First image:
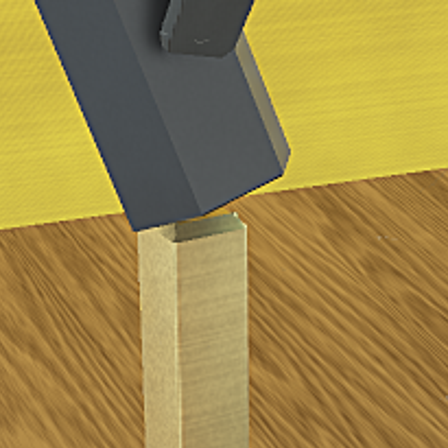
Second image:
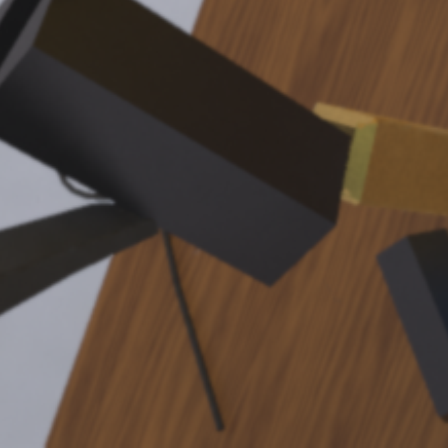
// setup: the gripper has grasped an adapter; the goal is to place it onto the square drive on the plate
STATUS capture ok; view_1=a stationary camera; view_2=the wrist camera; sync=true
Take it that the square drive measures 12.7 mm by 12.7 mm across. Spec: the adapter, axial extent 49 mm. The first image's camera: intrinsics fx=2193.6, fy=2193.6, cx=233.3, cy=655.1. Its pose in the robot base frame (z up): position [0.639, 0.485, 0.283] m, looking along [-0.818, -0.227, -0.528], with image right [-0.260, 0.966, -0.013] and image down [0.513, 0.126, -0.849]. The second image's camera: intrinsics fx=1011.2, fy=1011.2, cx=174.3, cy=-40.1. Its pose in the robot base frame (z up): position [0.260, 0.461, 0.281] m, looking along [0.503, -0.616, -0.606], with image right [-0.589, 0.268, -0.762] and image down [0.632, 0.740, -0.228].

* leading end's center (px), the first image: [213, 193]
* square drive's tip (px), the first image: [191, 209]
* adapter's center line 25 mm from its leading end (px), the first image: [146, 28]
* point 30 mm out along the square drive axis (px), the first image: [186, 7]
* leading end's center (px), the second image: [289, 198]
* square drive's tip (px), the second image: [327, 150]
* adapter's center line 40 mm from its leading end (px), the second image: [61, 64]
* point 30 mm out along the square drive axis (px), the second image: [172, 123]
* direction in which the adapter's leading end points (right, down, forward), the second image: [0.79, 0.52, 0.34]
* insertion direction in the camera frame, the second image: [0.76, 0.23, 0.61]
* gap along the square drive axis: 5.1 mm
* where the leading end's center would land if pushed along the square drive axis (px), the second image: [313, 201]
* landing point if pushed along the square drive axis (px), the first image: [214, 226]
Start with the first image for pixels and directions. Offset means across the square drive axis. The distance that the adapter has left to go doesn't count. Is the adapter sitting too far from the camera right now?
No
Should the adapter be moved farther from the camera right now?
Yes
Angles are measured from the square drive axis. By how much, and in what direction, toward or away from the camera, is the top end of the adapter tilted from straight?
9° away from the camera
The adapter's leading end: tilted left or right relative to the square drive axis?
right
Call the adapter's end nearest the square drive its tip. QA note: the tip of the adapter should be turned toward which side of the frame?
Left
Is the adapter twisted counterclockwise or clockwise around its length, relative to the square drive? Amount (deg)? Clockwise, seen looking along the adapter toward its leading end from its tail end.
clockwise, 4 deg
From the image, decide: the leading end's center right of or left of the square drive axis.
right
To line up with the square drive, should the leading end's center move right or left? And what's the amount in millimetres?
left, 3.3 mm
